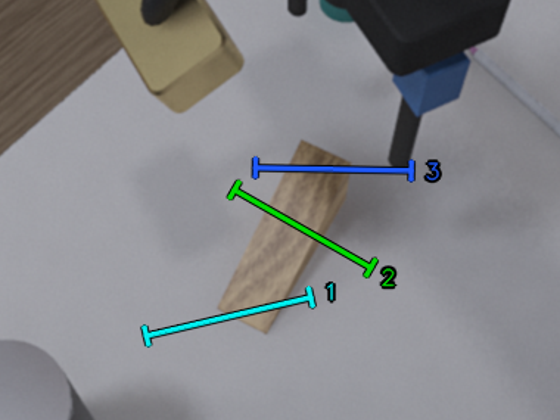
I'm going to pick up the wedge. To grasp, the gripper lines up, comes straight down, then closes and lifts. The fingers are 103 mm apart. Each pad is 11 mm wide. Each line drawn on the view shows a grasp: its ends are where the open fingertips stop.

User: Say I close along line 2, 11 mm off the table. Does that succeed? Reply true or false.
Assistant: true
